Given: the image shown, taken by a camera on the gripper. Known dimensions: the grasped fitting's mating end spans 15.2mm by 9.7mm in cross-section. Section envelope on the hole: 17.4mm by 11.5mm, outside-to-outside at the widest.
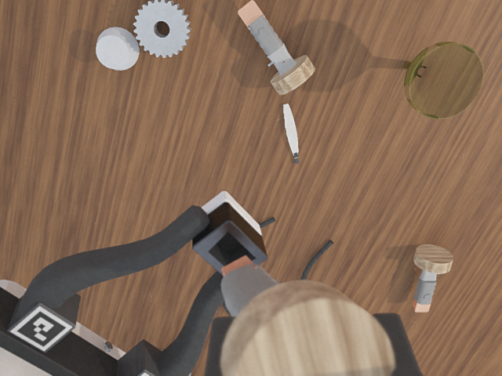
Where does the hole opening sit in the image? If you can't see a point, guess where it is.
(230, 253)
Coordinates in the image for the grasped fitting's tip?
(237, 277)
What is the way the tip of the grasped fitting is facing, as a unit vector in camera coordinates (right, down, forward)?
[-0.26, -0.11, 0.96]
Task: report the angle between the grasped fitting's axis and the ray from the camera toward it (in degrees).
22°
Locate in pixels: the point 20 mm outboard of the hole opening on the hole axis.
(236, 289)
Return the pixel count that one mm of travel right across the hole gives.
2.6
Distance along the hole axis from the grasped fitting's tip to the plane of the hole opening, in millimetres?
12.6 mm
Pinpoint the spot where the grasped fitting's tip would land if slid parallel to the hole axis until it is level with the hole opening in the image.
(233, 256)
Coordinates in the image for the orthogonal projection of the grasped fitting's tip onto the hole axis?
(234, 275)
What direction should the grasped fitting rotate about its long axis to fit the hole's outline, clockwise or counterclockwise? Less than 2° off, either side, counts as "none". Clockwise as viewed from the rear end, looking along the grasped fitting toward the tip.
counterclockwise
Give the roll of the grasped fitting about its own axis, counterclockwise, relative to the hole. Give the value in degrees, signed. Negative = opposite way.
-27
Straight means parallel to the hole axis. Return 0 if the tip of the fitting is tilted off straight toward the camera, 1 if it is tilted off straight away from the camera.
1
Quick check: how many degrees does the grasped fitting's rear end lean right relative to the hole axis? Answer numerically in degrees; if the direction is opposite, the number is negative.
10
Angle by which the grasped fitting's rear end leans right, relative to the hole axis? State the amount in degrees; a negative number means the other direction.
10
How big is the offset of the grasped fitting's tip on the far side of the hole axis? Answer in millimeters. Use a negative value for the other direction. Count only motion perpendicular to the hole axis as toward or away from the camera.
1.4
